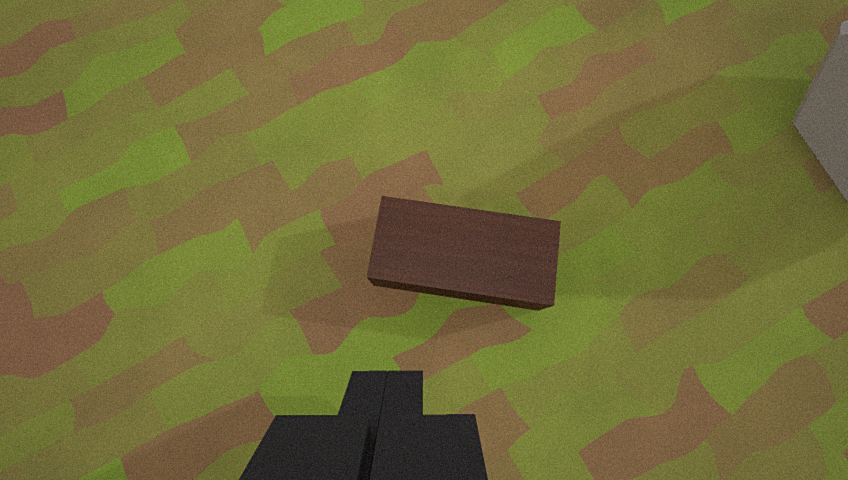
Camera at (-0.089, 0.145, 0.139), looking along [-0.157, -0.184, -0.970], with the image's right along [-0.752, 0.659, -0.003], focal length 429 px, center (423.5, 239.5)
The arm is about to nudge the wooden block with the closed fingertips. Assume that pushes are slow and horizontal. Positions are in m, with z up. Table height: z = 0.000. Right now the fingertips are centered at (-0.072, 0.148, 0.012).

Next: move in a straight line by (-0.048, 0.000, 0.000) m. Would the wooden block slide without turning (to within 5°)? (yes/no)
no

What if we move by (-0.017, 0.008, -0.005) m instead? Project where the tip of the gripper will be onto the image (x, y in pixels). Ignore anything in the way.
(451, 375)
